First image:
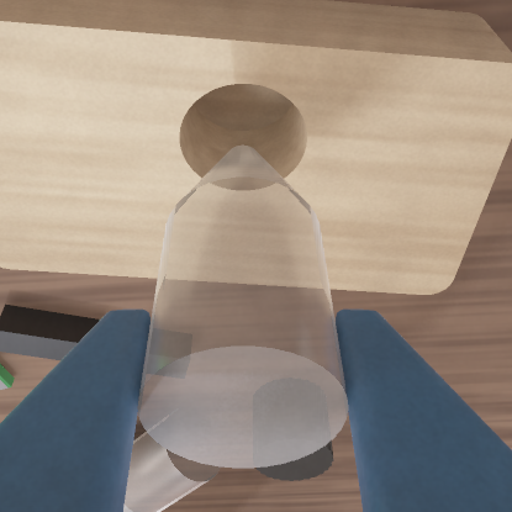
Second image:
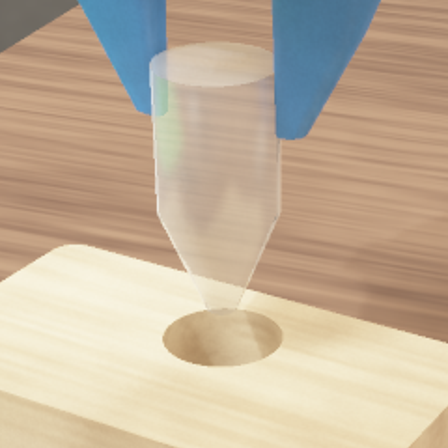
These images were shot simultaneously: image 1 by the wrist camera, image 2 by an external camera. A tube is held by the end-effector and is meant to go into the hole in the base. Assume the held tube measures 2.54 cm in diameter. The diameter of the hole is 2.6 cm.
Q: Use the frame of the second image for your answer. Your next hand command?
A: It's lined up and straight, so guide it straight in.
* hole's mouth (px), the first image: [243, 140]
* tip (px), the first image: [242, 158]
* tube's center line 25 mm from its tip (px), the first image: [242, 248]
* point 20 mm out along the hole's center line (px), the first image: [243, 202]
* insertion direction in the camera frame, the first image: [0.00, -0.57, 0.82]
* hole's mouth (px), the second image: [222, 336]
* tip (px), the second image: [222, 308]
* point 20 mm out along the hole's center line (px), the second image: [220, 252]
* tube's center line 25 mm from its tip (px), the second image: [218, 199]
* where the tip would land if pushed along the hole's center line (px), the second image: [222, 336]
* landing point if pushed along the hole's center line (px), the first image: [242, 139]
